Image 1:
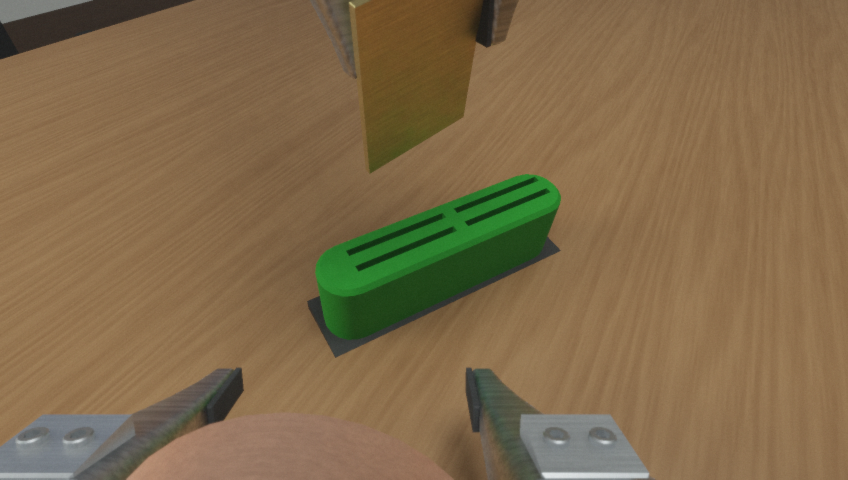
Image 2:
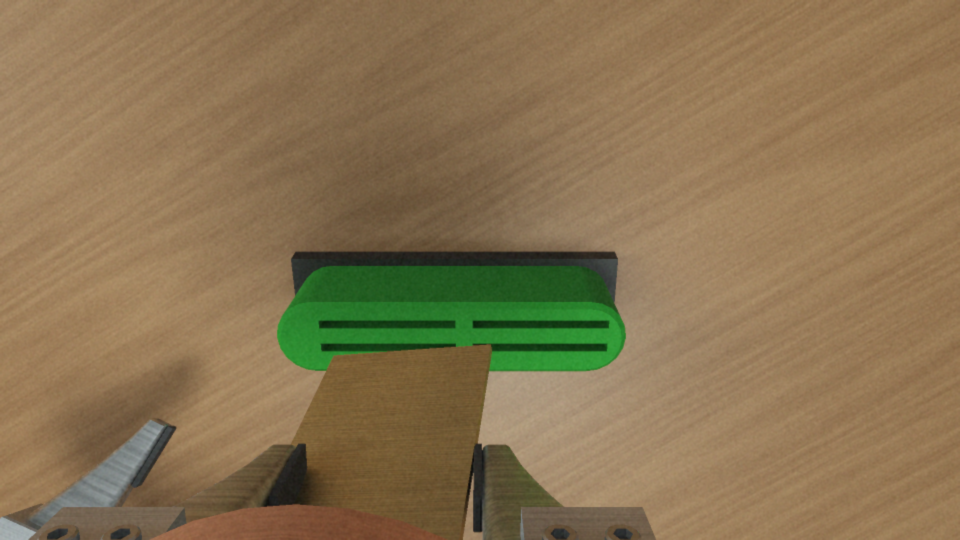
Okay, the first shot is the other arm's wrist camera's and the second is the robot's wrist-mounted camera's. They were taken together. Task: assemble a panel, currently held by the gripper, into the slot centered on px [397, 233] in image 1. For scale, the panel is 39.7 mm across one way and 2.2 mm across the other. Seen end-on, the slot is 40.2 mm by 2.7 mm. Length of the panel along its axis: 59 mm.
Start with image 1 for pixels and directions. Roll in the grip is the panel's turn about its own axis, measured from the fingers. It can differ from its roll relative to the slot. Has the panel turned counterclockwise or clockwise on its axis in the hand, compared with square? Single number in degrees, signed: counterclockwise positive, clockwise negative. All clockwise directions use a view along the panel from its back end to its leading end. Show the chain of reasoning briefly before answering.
Across its leading end, its midline runs from (367, 172) to (461, 115)
Square in the fingers, that would run from (362, 164) to (467, 122)
So it's rolled about 10° counterclockwise
Answer: 10
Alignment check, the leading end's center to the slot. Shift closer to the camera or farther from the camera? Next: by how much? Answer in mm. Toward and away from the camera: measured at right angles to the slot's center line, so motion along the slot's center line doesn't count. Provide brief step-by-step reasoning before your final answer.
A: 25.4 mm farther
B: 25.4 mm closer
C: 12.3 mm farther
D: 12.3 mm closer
Image 1: leading end at (416, 142), slot at (397, 233)
Image 2: leading end at (411, 353), slot at (387, 324)
Let g be the gap along the axis, d the offset away from image 1's camera, and s the offset to the right in image 1
s ≈ 5.1 mm
In image 1 it looks 30.2 mm out along the axis: 0.66 g + 0.75 d - 0.02 s = 30.2
In image 2 it looks 5.0 mm out along the axis: 0.46 g - 0.87 d + 0.19 s = 5.0
Solving: g = 32.0 mm, d = 12.3 mm
Answer: D
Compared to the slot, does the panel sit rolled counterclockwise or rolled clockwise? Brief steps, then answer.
Across its leading end, its midline runs from (367, 172) to (461, 115)
Matched to the slot, that would run from (362, 165) to (467, 121)
So it's rolled about 9° counterclockwise
Answer: counterclockwise
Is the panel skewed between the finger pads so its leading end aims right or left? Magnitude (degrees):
right, 6°
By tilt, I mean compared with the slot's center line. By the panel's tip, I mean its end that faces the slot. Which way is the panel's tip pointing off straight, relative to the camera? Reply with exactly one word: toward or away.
away
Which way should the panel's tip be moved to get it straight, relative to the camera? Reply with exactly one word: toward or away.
toward
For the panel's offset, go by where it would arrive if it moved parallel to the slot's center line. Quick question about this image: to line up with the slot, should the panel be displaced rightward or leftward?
It should be displaced leftward.
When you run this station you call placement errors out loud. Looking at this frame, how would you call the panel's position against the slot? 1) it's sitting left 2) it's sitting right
2
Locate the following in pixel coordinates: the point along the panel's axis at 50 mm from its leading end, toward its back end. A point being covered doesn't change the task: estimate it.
(423, 6)
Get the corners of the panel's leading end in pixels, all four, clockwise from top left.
(365, 169), (459, 113), (463, 117), (369, 174)
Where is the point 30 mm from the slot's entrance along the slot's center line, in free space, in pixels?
(399, 171)
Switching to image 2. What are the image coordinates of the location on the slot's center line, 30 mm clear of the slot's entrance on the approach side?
(371, 377)
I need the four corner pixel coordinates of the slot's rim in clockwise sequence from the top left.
(318, 320), (455, 320), (455, 328), (319, 328)
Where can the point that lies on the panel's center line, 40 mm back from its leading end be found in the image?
(369, 483)
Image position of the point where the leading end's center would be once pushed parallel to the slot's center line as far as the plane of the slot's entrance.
(422, 299)
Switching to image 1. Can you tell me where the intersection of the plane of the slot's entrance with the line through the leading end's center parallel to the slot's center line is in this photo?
(412, 209)
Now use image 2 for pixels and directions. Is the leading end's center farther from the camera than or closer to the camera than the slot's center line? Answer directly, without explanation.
closer
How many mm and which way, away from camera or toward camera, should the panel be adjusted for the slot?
10.5 mm away from the camera.
